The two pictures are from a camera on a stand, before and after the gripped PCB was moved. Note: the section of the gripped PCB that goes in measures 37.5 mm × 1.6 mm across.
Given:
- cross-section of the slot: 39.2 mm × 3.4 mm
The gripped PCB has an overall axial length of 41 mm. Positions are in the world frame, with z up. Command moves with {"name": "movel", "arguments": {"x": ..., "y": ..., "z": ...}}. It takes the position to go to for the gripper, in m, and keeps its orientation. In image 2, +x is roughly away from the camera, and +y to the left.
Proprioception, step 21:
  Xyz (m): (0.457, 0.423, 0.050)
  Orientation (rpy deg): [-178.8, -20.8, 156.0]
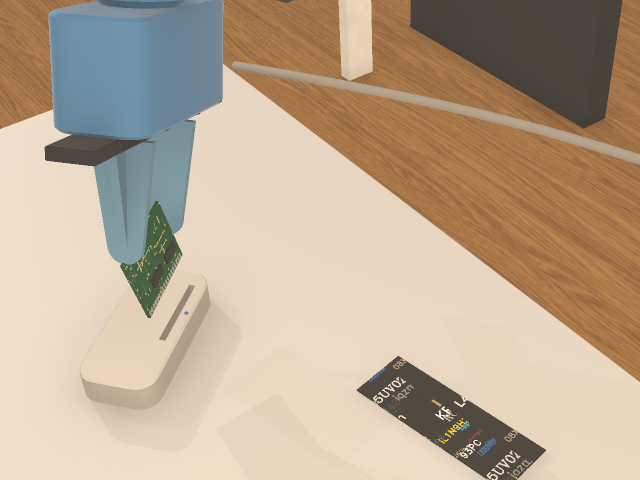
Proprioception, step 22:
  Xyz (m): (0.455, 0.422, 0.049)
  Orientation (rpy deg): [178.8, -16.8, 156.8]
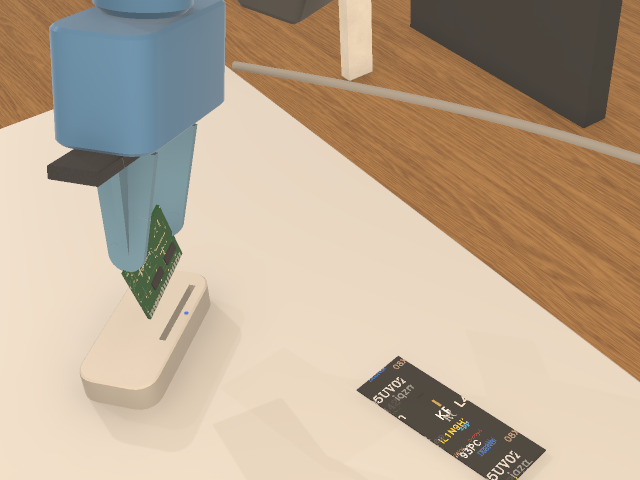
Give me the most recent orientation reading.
[178.8, -16.8, 156.8]

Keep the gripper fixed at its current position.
{"name": "movel", "arguments": {"x": 0.455, "y": 0.422, "z": 0.049}}

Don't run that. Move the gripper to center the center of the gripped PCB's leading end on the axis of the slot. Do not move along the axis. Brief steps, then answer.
Now at (0.455, 0.422, 0.049)
Move by (-0.002, -0.003, 0.000)
x: 0.455 - 0.002 = 0.453
y: 0.422 - 0.003 = 0.419
z: 0.049 + 0.000 = 0.049
Answer: {"name": "movel", "arguments": {"x": 0.453, "y": 0.419, "z": 0.049}}
